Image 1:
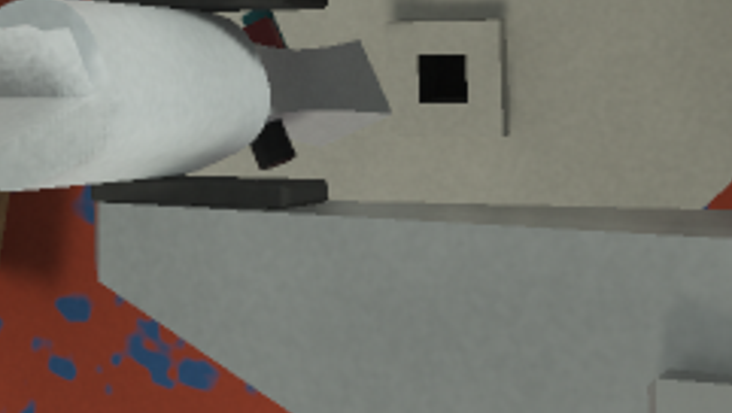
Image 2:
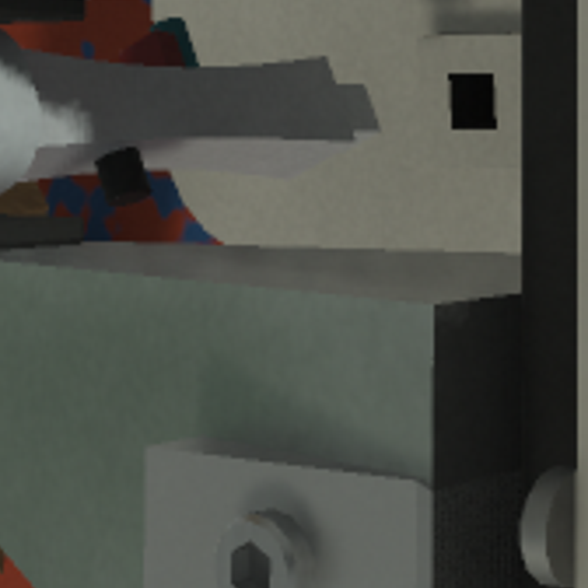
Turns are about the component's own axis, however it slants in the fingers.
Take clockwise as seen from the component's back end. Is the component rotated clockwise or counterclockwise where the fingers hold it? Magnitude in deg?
24 degrees counterclockwise

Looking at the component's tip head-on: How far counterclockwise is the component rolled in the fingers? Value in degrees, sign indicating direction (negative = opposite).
-24
